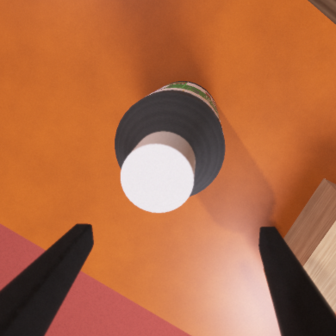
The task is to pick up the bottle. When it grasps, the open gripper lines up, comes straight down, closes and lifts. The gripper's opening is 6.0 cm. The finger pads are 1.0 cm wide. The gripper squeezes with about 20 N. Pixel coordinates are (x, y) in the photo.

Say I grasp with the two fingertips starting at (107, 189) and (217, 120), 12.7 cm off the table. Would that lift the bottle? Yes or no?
Yes
